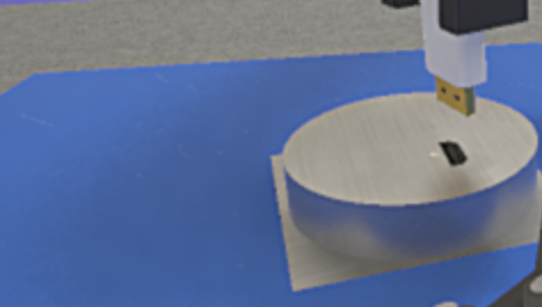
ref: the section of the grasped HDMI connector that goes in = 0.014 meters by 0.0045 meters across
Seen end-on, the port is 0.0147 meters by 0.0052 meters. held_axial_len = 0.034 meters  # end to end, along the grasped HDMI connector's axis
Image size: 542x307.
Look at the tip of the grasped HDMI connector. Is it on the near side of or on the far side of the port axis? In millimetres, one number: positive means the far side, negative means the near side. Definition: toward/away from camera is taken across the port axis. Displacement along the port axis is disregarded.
4.5
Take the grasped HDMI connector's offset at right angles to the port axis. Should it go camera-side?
Yes.
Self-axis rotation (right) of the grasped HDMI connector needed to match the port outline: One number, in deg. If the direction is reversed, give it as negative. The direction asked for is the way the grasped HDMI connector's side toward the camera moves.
-19.7
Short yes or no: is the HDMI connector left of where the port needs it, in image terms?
No
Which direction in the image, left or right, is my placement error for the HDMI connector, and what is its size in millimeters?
Right, 1.8 mm
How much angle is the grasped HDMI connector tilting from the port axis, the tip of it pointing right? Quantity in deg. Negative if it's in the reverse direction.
1.9
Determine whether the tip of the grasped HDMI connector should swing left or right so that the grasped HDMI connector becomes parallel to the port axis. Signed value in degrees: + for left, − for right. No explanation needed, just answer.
1.9
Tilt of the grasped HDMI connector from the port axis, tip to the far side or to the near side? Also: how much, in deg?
2.4° to the far side
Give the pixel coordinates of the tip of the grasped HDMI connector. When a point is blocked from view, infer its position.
(458, 106)
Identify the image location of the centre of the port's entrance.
(453, 152)
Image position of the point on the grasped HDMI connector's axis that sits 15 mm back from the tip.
(454, 53)
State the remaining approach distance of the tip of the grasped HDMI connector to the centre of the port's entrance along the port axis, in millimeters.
11.4 mm
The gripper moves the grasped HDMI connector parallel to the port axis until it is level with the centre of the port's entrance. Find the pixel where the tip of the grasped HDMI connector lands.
(460, 144)
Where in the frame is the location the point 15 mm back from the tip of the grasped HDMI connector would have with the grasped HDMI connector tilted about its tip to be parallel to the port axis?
(456, 52)
